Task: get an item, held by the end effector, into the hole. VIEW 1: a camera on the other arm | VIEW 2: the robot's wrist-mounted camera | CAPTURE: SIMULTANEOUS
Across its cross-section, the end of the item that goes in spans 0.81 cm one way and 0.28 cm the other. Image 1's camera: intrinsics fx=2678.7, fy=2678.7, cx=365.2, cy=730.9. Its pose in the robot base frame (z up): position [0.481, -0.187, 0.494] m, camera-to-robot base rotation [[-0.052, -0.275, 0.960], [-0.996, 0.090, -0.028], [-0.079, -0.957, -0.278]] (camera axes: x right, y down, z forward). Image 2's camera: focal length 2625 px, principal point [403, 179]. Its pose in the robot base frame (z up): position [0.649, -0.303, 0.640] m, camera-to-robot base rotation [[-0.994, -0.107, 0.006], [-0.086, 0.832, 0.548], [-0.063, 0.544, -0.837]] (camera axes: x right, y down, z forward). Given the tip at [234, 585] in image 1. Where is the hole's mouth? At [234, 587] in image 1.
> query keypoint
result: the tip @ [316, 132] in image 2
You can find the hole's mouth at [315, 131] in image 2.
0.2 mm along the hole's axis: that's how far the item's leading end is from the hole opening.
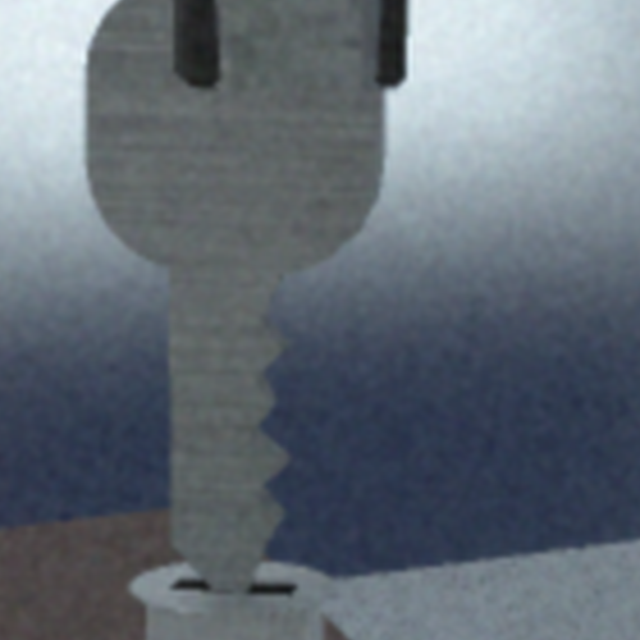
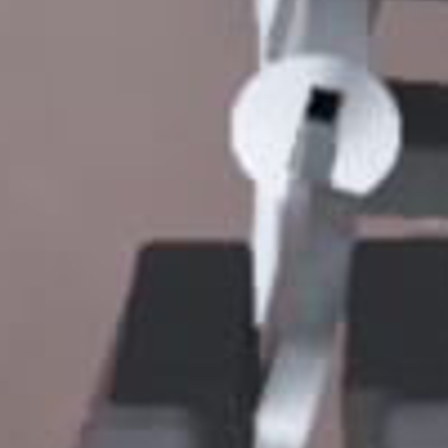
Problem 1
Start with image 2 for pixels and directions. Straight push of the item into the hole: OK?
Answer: Yes. It's lined up and straight, so push it straight in.
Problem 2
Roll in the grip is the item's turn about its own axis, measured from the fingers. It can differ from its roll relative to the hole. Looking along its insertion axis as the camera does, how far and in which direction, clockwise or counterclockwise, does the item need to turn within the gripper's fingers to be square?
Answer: It needs to turn 17° counterclockwise in the fingers.
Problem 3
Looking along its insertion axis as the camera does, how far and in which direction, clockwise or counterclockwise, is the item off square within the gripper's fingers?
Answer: It's 17° clockwise off square in the fingers.
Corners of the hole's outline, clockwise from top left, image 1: [178, 578], [298, 584], [291, 596], [169, 589]
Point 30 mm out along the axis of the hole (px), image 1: [235, 137]
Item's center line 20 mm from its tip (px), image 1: [235, 290]
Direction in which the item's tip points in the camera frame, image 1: [-0.02, 0.95, 0.32]
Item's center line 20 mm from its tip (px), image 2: [305, 249]
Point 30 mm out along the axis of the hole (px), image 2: [299, 313]
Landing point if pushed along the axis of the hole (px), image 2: [316, 131]
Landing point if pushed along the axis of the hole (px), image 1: [234, 587]
